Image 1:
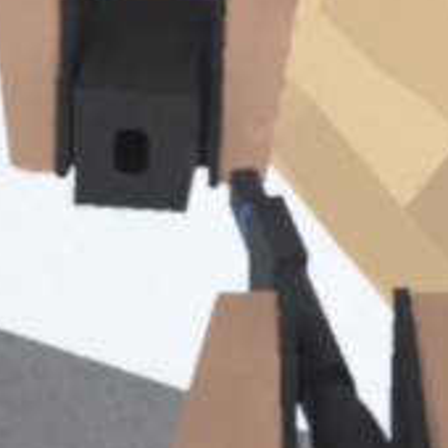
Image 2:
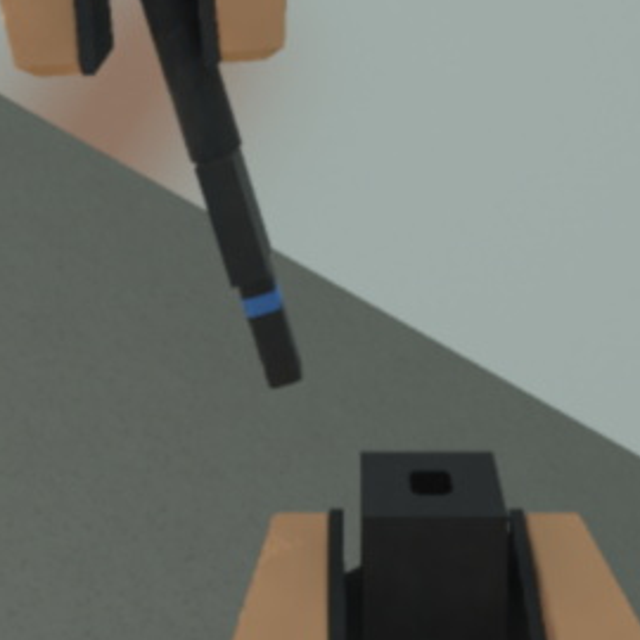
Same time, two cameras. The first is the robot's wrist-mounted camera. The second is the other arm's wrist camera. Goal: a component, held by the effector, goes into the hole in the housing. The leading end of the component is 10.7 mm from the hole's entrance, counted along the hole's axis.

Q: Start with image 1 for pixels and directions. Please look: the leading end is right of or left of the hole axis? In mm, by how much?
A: Right, 12.0 mm
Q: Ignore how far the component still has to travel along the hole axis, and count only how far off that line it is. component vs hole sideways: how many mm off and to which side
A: 12.0 mm, right
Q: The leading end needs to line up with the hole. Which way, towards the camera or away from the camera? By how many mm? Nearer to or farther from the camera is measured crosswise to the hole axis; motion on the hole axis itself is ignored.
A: Away, 4.7 mm
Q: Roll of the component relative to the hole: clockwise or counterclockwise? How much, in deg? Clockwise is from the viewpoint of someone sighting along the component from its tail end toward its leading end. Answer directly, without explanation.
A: Counterclockwise, 2°
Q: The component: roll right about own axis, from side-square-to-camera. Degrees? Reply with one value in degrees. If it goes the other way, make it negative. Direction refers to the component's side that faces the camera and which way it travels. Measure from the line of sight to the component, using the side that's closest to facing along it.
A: 20
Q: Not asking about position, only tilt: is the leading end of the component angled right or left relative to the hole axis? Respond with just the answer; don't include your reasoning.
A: Left
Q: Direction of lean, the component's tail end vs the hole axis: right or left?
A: Right
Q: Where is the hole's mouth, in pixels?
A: (131,151)
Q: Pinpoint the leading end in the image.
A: (243,187)
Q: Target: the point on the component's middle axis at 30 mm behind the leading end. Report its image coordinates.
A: (315,365)
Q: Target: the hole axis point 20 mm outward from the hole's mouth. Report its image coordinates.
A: (102,251)
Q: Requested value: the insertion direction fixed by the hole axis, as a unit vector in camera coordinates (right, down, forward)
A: [0.05, -0.31, 0.95]
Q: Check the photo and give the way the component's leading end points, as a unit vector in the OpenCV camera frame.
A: [-0.23, -0.32, 0.92]
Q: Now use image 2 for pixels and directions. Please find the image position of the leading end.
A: (286,377)
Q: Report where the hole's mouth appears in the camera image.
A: (430,482)
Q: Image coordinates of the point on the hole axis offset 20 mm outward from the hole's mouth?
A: (432,263)
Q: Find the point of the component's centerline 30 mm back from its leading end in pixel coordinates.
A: (183,46)
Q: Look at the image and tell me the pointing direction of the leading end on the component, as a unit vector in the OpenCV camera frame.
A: [0.28, 0.95, 0.13]
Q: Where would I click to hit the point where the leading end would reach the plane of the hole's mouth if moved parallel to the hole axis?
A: (286,495)
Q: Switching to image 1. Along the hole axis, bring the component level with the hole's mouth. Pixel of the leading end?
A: (251,137)
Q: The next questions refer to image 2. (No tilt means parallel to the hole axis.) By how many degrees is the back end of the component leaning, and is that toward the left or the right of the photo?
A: 16°, toward the left.
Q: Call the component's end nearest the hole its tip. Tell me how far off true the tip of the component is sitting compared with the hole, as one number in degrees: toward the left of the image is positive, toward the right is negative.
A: -16°
